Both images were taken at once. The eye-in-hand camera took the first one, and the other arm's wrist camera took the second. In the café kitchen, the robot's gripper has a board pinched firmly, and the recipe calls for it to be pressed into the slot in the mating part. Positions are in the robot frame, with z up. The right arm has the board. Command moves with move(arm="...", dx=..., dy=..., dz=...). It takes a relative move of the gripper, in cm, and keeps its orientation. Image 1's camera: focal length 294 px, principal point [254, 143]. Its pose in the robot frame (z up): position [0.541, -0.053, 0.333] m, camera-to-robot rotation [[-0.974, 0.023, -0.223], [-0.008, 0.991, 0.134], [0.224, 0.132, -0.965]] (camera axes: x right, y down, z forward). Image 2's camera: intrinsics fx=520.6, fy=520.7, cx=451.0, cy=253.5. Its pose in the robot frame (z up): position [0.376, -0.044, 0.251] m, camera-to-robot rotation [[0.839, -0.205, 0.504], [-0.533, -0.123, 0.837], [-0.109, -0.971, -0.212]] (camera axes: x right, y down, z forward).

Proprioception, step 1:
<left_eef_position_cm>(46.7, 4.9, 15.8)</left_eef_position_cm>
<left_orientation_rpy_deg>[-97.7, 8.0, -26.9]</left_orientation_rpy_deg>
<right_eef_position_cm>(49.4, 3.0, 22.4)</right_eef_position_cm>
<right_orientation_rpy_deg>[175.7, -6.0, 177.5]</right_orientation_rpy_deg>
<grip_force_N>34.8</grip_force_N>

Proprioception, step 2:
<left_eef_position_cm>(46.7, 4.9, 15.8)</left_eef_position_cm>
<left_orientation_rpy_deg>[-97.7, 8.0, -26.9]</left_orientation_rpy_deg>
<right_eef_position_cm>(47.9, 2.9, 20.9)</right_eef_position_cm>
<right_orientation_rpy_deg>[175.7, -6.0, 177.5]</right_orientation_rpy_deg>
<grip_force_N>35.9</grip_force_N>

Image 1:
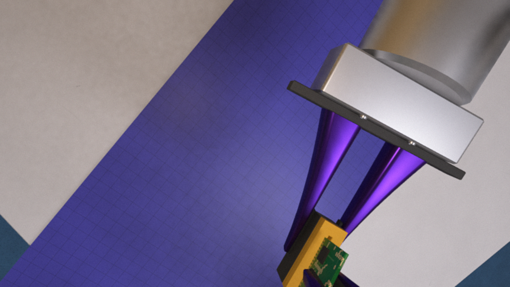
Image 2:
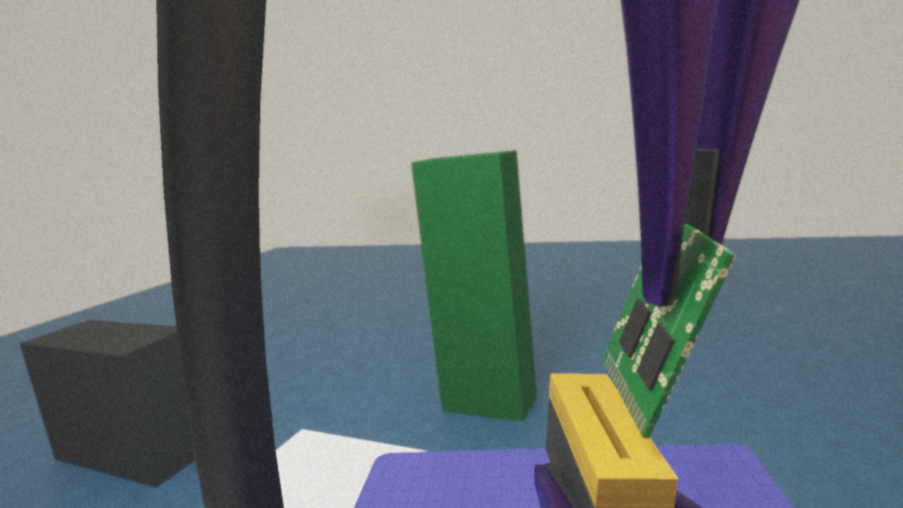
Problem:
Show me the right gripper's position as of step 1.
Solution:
(49.4, 3.0, 22.4)

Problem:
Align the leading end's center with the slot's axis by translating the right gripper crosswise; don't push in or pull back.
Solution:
move(arm="right", dx=-0.4, dy=0.2, dz=0.1)

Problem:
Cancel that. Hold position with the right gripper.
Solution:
move(arm="right", dx=0.0, dy=0.0, dz=0.0)
